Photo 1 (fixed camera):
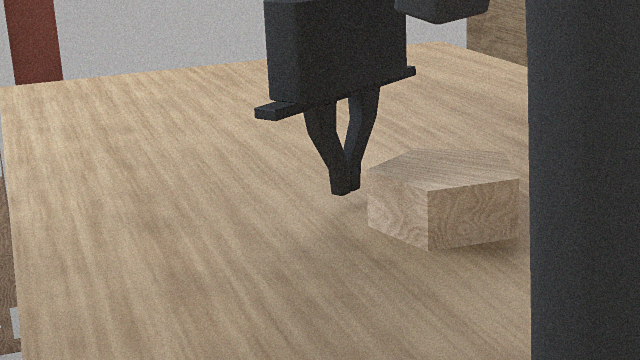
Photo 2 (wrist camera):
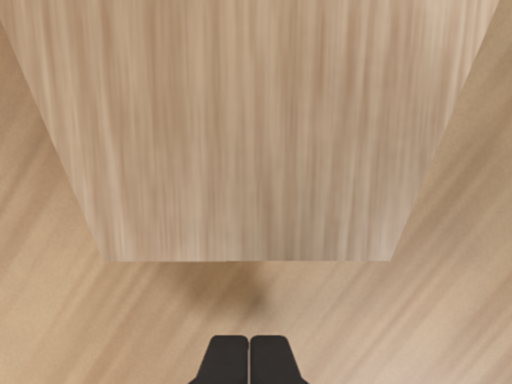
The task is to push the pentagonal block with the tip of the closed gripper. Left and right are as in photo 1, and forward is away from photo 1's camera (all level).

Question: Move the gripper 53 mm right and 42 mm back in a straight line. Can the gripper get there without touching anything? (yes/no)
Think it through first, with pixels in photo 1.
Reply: Path of the gripper's tip: [345, 190] to [443, 209]
Height above the table: 8 mm to 8 mm
After 28 mm, a finger hits the pentagonal block at [407, 151].
Answer: no
